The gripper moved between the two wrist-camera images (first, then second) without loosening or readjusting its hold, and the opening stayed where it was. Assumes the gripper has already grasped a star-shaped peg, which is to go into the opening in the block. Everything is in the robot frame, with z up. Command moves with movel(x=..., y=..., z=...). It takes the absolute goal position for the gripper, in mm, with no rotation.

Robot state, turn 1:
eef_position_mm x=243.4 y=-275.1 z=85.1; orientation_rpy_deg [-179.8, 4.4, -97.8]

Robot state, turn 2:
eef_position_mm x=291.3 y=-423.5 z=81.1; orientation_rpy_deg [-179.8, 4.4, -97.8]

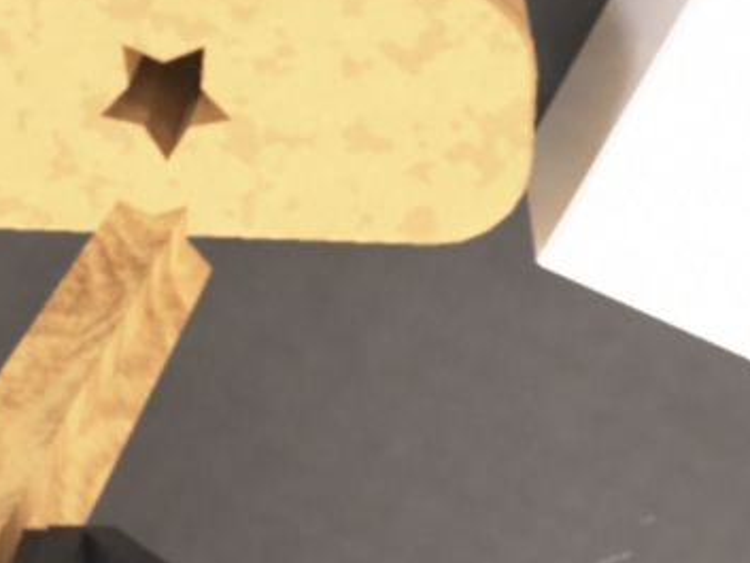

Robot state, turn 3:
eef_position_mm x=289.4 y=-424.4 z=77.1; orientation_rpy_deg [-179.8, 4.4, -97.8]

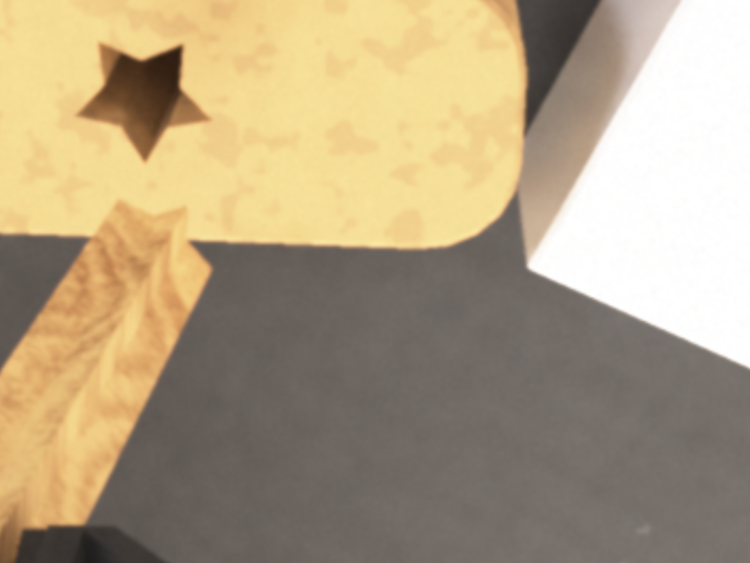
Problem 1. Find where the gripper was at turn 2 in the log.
x=291.3 y=-423.5 z=81.1
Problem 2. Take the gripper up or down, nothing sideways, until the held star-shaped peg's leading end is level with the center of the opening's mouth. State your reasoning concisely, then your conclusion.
Now at x=289.4 y=-424.4 z=77.1
Move by x=0.0 y=0.0 z=-8.4
x: 289.4 + 0.0 = 289.4
y: -424.4 + 0.0 = -424.4
z: 77.1 - 8.4 = 68.7
Final answer: movel(x=289.4, y=-424.4, z=68.7)
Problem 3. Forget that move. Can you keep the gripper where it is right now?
movel(x=289.4, y=-424.4, z=77.1)
